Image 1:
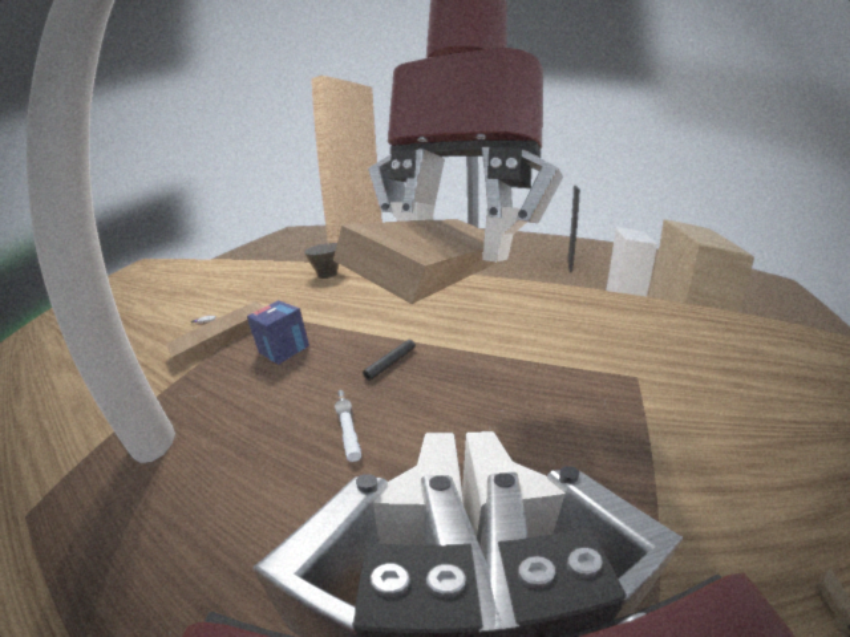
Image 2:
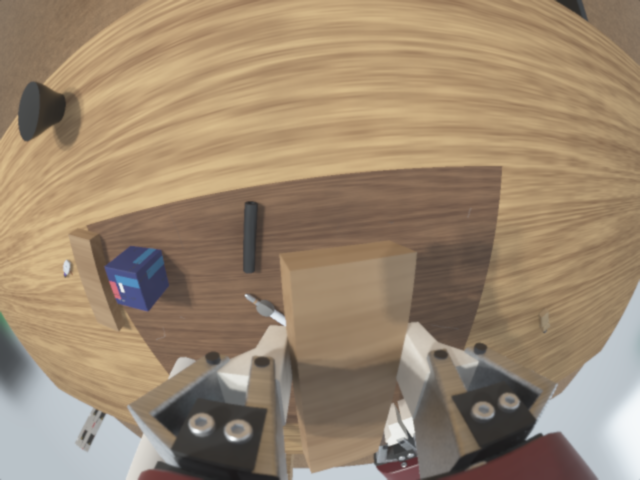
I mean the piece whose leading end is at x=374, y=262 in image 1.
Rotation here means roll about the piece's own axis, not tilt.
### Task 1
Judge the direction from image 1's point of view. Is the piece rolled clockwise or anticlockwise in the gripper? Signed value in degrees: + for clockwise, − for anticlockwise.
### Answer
19
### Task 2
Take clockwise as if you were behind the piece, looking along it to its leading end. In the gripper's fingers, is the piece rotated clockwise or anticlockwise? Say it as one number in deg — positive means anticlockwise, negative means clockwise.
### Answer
19
